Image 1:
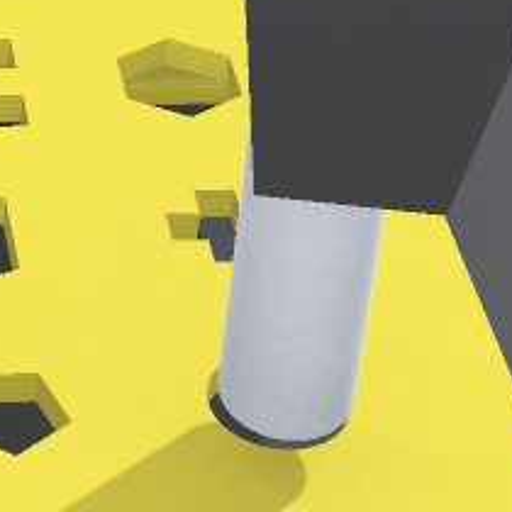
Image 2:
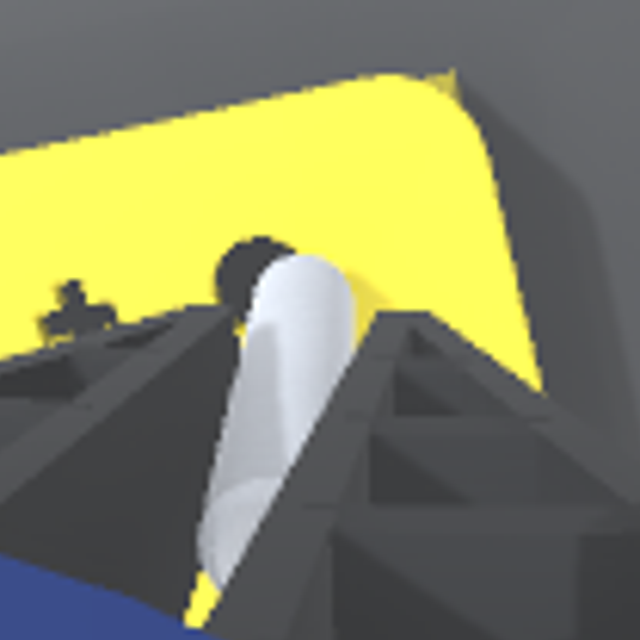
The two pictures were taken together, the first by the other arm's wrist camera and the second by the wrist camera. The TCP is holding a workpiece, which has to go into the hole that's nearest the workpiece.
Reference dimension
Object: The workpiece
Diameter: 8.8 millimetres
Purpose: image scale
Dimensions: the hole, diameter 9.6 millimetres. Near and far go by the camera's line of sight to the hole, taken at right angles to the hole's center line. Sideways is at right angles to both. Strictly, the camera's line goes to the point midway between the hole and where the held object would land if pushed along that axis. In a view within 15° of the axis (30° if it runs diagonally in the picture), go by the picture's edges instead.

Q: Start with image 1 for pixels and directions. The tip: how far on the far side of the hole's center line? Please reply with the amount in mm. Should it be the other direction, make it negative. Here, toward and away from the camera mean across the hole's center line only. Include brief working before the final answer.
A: Image 1: tip at [284, 399], hole at [278, 399]
Image 2: tip at [303, 299], hole at [262, 287]
Let g be the gap along the axis, d the offset away from image 1's camera, and s the offset to the right in image 1
s ≈ 0.4 mm
In image 1 it looks 0.0 mm out along the axis: 0.75 g + 0.66 d = 0.0
In image 2 it looks 3.7 mm across the axis (right is positive): -0.92 d - 0.39 s = 3.7
Solving: g = 3.7 mm, d = -4.2 mm
So: -4.2
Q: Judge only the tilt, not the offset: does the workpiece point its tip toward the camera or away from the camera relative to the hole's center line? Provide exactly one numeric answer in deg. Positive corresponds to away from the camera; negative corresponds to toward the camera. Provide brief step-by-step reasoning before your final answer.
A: If it were straight, the workpiece would be seen about 48° from end-on
It's seen about 44° from end-on
Its back end leans 48 - 44 = 4° toward the camera, so its tip points away from the camera
So: 4
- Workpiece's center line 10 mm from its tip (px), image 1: [300, 287]
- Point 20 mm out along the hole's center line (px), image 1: [311, 159]
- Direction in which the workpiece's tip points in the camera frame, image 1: [-0.02, 0.82, 0.57]
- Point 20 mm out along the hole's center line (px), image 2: [228, 353]
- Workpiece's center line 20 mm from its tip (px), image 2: [295, 371]
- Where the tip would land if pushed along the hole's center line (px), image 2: [308, 288]
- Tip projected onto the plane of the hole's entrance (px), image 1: [278, 443]
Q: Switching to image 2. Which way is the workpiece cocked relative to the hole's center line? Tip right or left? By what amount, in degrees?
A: 4 deg left
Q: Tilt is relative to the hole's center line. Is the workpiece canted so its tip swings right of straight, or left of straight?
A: Left
